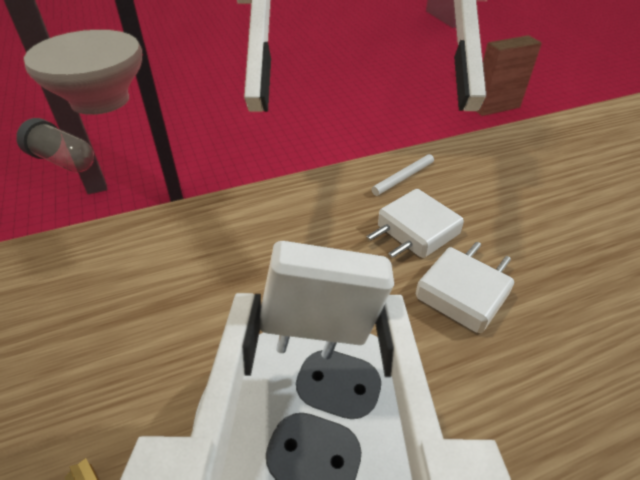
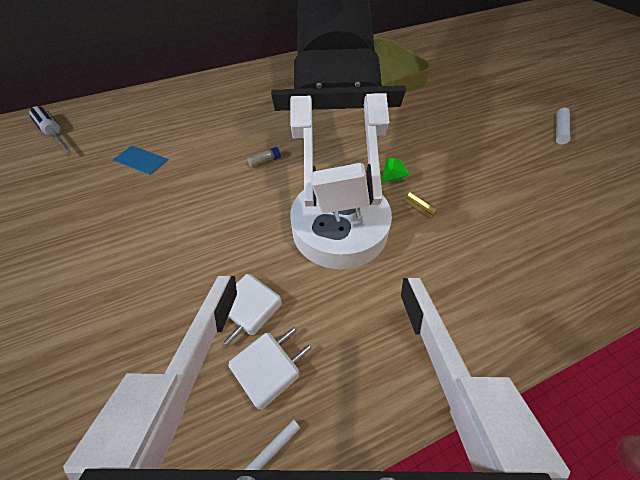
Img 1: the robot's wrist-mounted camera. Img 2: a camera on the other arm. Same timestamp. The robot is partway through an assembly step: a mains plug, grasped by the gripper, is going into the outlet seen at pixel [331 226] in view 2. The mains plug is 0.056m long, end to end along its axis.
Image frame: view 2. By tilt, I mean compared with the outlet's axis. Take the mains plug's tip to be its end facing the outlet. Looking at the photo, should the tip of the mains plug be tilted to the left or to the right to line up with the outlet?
To the left.
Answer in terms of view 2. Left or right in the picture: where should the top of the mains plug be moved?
Right
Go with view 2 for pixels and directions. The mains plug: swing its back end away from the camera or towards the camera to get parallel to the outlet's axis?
away
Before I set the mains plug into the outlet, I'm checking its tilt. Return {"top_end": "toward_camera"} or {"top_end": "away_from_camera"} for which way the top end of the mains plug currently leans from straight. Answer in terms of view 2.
{"top_end": "toward_camera"}
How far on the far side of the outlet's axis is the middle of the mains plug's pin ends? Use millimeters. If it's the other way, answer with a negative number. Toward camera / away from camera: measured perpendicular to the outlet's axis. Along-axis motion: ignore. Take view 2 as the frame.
-3.3
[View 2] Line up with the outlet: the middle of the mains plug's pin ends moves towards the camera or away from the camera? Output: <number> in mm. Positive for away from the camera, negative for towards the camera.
3.3
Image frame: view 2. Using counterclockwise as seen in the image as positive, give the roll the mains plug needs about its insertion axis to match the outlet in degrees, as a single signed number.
-19
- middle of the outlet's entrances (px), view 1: (338, 382)
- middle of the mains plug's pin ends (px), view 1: (303, 352)
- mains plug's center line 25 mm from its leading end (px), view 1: (316, 316)
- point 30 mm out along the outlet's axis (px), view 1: (341, 343)
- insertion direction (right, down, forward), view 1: [-0.01, 0.71, 0.70]
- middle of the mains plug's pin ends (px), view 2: (348, 218)
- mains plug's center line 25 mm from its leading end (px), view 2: (343, 199)
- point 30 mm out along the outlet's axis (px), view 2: (331, 204)
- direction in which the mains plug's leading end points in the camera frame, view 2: [0.22, 0.57, 0.79]
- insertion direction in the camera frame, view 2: [0.02, 0.60, 0.80]
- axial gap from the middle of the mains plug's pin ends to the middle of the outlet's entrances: 16.1 mm
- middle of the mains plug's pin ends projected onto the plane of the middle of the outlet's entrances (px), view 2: (347, 229)
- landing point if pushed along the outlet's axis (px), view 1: (304, 372)
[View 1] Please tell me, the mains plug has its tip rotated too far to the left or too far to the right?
Too far to the left.
